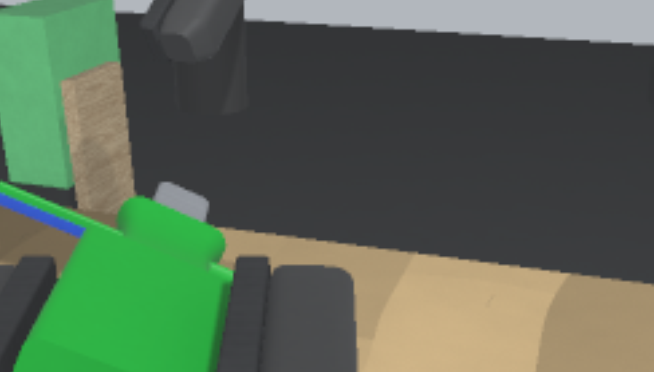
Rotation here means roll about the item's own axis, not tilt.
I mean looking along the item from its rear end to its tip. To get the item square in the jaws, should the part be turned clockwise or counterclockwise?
counterclockwise
